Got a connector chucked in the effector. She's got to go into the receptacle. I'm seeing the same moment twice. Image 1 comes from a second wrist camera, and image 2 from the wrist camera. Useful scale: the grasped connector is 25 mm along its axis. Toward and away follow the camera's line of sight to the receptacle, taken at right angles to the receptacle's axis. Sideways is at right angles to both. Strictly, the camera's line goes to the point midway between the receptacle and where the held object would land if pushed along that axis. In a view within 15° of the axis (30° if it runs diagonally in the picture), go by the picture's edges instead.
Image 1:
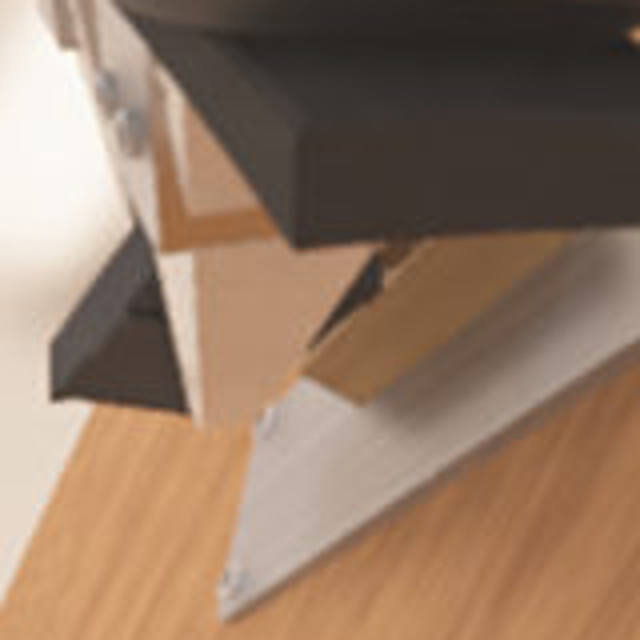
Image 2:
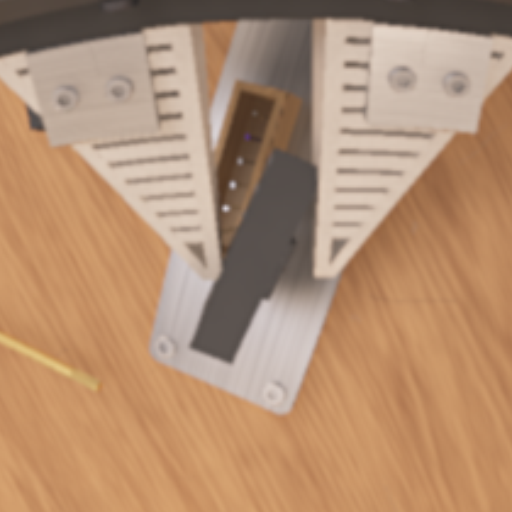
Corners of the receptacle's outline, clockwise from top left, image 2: (240, 89), (276, 98), (227, 256), (195, 245)
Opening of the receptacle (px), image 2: (233, 172)
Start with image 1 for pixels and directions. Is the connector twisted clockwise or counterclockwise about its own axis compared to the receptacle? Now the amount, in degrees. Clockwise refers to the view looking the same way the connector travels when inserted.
Clockwise, 7°
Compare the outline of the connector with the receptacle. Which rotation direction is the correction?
Counterclockwise
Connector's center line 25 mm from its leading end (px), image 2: (253, 261)
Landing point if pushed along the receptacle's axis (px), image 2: (265, 233)
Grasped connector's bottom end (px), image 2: (254, 235)
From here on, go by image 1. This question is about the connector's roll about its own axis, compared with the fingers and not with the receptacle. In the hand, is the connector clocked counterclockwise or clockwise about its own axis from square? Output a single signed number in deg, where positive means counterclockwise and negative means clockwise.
-26
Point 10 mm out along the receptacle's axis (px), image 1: (327, 214)
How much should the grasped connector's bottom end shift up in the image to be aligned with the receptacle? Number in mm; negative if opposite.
+16.0
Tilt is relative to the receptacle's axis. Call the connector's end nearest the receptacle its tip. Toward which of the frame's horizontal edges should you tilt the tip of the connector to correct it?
Toward the bottom edge
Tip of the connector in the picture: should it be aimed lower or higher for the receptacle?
lower
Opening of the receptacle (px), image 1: (392, 254)
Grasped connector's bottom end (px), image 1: (289, 334)
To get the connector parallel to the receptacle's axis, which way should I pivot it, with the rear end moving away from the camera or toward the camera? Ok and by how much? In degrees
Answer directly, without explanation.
Away, 16°
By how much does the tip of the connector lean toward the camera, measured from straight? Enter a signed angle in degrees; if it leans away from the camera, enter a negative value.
-16°
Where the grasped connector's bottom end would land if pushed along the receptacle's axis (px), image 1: (334, 359)
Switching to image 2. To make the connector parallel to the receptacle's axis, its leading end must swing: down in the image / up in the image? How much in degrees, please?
Down, 8°
